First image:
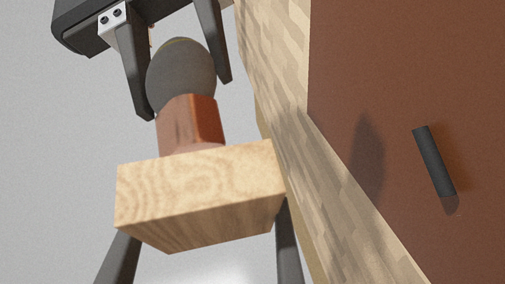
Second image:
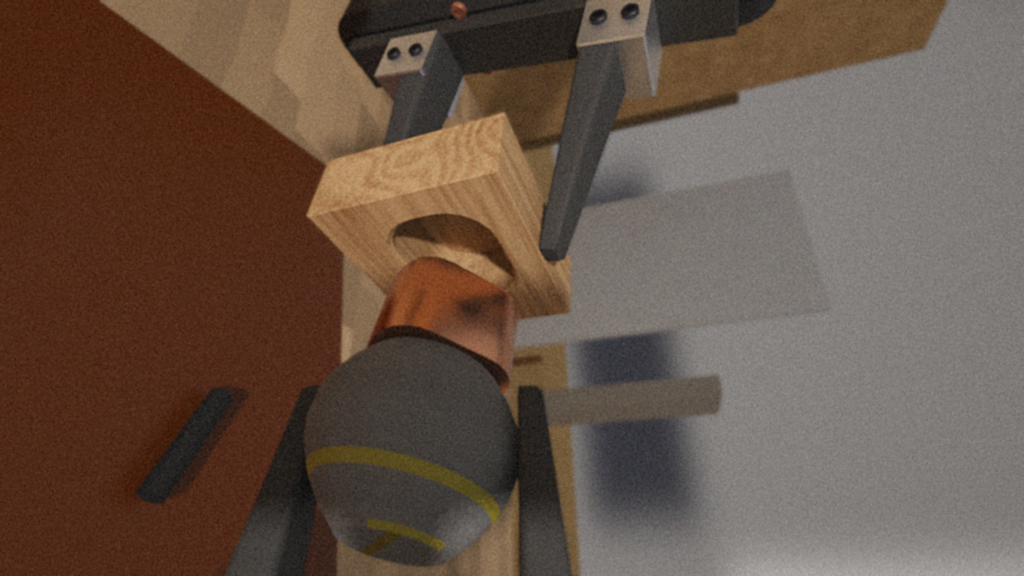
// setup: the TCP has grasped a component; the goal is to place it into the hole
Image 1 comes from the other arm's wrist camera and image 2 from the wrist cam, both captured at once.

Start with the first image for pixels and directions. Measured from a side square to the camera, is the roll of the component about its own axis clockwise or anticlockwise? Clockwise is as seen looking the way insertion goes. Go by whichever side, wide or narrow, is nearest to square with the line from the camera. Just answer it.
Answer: Anticlockwise
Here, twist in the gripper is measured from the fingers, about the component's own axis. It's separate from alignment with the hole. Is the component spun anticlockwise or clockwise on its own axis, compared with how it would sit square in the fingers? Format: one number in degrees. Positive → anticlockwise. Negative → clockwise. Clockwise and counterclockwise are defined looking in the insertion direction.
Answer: -32.4
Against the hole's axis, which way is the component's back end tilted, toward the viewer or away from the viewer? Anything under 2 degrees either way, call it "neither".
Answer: Toward
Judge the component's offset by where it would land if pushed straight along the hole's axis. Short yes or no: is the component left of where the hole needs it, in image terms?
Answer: Yes
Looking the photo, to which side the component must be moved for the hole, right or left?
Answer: Right
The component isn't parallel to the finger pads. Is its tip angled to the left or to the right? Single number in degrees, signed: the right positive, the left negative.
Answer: -6.2
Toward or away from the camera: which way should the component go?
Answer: Away from the camera
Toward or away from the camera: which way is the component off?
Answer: Toward the camera
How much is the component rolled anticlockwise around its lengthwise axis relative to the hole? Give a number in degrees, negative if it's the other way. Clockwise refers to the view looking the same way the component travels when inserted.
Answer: 37.7
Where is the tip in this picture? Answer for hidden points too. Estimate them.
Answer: [193, 155]
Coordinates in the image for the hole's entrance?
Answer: [202, 182]
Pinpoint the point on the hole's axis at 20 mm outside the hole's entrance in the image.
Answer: [197, 137]
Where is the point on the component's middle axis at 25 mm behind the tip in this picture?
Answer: [183, 99]
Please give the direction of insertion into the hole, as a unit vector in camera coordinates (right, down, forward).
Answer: [0.21, 0.84, -0.50]
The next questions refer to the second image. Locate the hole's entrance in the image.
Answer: [455, 263]
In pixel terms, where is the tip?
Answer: [455, 300]
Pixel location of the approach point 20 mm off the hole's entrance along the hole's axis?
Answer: [442, 339]
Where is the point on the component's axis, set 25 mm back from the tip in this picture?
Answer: [430, 398]
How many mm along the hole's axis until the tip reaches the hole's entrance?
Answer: 11.2 mm
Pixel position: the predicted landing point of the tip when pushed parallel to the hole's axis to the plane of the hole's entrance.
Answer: [461, 259]
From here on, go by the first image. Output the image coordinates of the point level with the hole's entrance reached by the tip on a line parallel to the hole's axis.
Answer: [196, 182]
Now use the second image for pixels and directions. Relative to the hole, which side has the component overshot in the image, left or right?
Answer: Right
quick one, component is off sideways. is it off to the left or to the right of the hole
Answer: to the right
